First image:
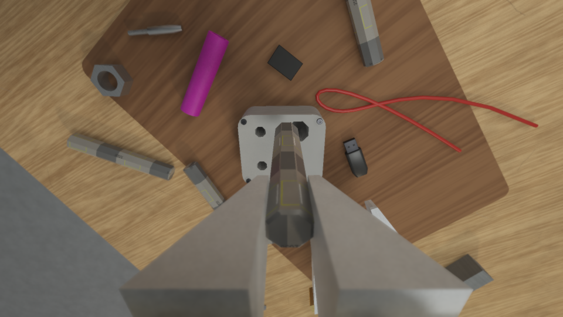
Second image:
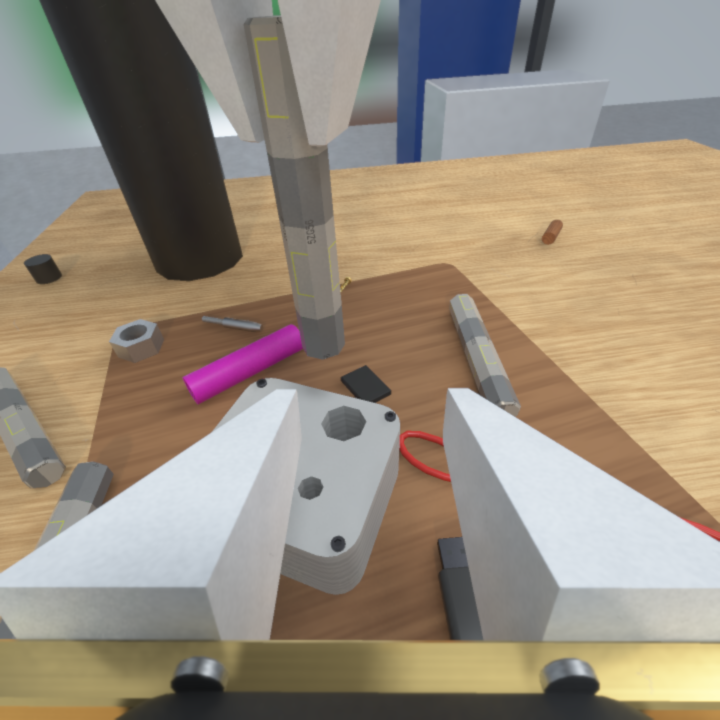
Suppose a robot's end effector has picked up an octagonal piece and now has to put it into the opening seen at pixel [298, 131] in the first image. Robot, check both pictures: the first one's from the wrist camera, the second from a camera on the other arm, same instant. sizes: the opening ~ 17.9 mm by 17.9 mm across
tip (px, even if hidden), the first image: (286, 132)
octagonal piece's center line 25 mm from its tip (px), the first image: (286, 145)
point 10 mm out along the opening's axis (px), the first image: (298, 135)
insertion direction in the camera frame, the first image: [0.01, -0.42, 0.91]
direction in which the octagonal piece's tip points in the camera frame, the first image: [0.01, -0.42, 0.91]
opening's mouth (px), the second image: (343, 422)
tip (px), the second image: (323, 347)
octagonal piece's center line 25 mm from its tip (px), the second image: (316, 293)
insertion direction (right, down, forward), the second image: [0.04, 0.74, 0.67]
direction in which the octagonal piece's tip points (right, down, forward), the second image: [0.04, 0.74, 0.67]
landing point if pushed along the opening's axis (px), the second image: (331, 400)
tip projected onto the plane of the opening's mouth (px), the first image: (286, 120)

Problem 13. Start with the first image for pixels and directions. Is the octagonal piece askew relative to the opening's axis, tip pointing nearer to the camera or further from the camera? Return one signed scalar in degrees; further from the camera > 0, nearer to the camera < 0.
0.0

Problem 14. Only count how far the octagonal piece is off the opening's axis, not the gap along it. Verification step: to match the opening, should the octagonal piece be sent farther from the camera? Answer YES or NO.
YES

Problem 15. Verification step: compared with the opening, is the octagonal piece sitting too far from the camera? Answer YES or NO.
NO

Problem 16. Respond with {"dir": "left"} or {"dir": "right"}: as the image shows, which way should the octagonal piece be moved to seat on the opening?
{"dir": "right"}

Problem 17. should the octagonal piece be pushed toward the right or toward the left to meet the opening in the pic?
toward the right
